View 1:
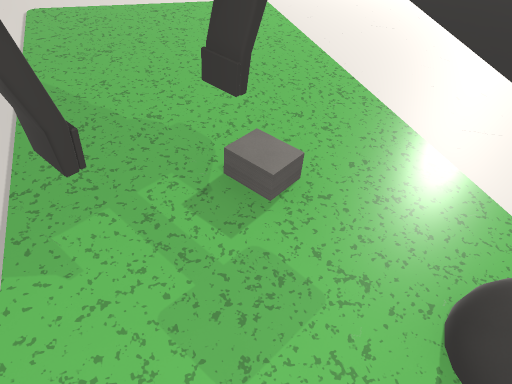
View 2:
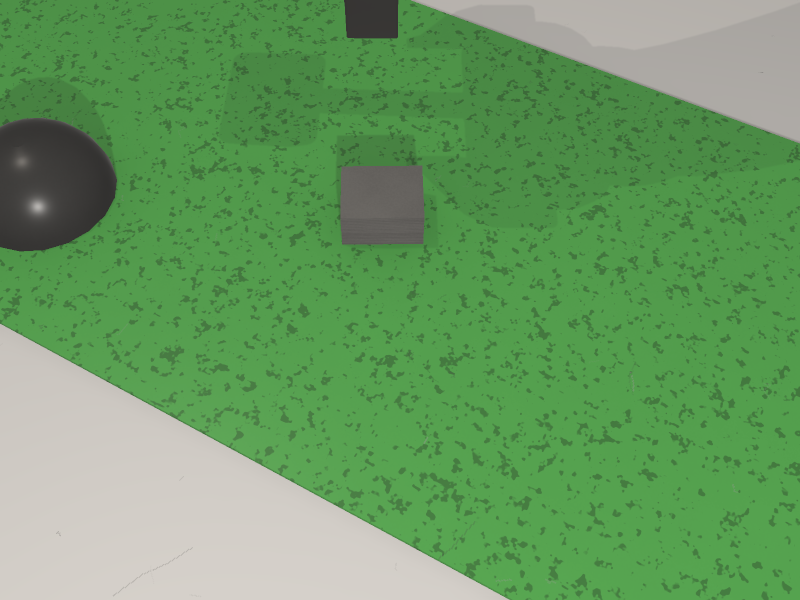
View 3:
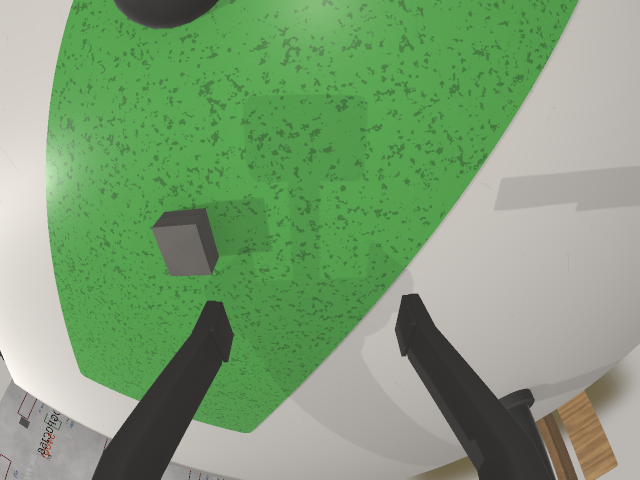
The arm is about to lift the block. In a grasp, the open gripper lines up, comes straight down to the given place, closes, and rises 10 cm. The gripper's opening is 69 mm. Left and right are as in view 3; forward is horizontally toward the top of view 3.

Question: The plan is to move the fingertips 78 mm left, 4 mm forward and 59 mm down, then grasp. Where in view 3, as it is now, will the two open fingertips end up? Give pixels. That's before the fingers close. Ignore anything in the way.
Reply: [131, 235] and [232, 230]

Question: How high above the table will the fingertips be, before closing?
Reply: 14 mm

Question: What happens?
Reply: It's held firmly, and lifts cleanly.

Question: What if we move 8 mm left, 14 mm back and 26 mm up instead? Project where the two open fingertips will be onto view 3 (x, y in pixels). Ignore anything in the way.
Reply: [205, 387] and [383, 385]

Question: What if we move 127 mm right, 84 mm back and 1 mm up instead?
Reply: [456, 393] and [535, 373]

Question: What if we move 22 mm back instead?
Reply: [238, 350] and [389, 345]

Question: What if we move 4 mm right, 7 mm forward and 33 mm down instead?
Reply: [247, 256] and [392, 250]

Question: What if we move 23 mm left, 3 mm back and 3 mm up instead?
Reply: [179, 327] and [343, 327]

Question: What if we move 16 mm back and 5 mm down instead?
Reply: [238, 333] and [389, 328]

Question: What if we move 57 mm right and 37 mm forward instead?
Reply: [380, 241] and [541, 235]

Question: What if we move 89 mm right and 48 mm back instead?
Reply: [416, 372] and [519, 352]
